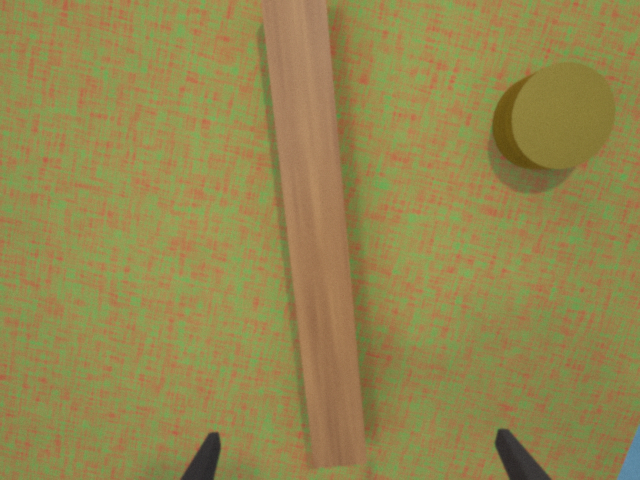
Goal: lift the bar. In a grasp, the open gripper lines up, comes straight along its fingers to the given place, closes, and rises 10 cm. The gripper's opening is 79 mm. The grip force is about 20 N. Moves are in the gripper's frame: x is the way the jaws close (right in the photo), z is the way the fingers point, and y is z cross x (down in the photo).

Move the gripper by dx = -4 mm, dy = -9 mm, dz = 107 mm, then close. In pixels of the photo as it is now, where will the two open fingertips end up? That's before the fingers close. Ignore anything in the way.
(256, 249) and (407, 247)

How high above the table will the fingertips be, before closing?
15 mm

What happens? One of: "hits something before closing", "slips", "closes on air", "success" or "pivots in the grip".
success
